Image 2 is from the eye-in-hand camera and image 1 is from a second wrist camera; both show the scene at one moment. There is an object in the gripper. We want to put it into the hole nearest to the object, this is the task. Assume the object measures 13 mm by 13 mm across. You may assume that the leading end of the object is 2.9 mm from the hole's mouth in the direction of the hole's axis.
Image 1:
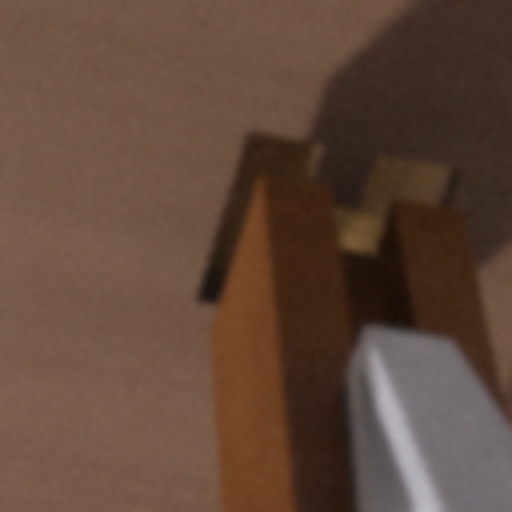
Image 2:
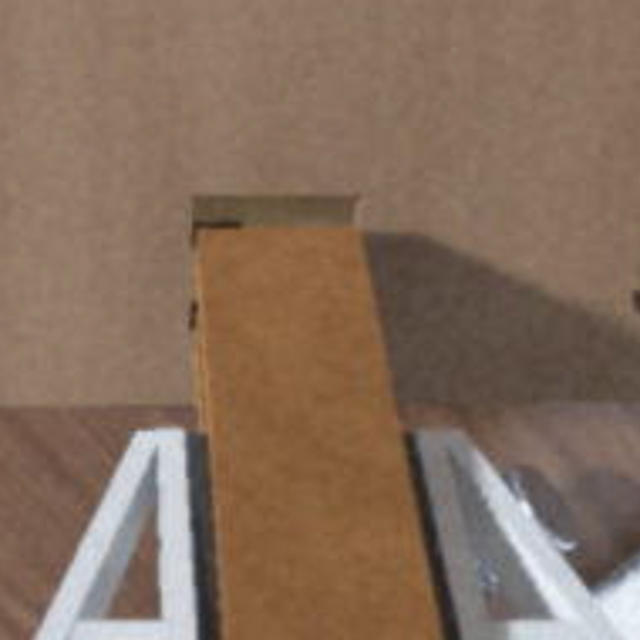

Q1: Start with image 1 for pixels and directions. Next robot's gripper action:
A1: It's lined up and straight, so push it straight in.

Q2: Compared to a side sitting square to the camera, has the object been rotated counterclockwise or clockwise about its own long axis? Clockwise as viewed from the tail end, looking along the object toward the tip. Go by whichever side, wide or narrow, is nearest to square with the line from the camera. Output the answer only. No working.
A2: clockwise
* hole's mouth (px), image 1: (325, 237)
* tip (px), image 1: (333, 268)
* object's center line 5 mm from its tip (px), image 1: (340, 317)
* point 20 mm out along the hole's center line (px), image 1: (353, 443)
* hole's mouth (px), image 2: (274, 264)
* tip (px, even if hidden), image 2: (274, 289)
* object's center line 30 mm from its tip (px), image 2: (308, 554)
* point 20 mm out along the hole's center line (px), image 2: (296, 424)
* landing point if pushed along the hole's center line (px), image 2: (271, 267)
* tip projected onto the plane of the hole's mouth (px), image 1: (330, 240)

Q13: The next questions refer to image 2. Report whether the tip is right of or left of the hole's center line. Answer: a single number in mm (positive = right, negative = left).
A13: -0.3
